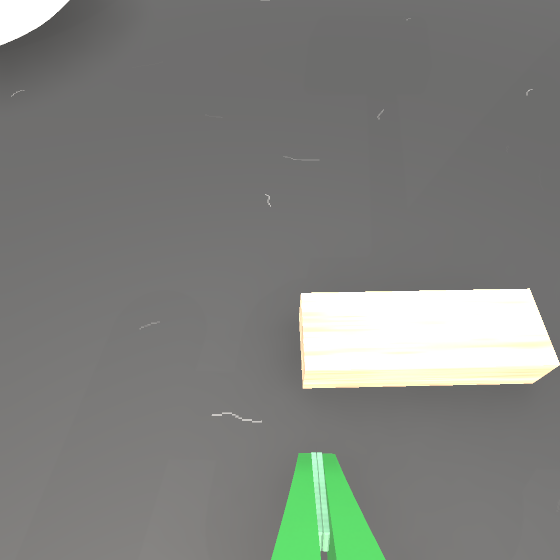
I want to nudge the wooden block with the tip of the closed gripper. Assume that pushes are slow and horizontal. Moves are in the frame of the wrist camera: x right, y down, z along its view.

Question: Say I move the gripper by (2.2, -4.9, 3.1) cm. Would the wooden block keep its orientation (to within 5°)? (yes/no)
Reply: no

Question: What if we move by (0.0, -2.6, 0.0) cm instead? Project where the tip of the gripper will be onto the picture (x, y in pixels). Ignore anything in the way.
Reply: (316, 369)

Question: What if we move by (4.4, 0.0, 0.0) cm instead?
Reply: (469, 460)

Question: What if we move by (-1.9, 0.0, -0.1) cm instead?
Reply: (252, 461)

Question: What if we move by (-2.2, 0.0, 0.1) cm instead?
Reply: (242, 459)
